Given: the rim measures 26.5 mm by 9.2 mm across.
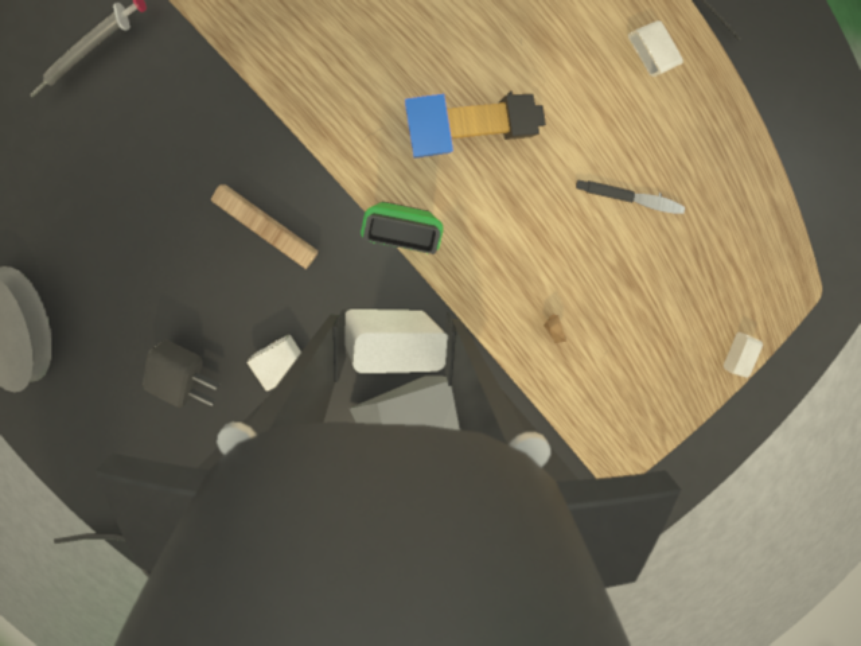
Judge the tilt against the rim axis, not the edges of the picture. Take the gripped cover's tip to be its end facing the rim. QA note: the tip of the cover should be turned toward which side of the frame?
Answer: Right
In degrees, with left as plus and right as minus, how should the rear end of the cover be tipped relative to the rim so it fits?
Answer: +17°
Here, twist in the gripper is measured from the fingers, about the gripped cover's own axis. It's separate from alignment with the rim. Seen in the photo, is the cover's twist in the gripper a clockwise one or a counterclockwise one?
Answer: It's a clockwise twist.
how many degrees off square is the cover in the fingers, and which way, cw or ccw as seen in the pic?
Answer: 5° cw
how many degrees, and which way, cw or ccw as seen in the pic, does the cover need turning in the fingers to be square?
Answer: 5° ccw
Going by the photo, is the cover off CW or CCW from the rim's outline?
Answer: It's off 5° CCW.
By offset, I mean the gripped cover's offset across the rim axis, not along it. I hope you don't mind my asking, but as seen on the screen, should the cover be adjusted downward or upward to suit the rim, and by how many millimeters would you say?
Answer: Upward, 32 mm
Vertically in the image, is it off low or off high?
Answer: Low
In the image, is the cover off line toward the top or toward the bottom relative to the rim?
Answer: Toward the bottom
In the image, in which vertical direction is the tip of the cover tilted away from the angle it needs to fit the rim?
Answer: Up
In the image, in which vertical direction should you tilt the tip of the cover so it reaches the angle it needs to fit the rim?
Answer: Down
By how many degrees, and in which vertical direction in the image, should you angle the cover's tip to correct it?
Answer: 4° down
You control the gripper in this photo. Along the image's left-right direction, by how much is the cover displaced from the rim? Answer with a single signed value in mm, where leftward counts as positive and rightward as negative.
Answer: +6 mm
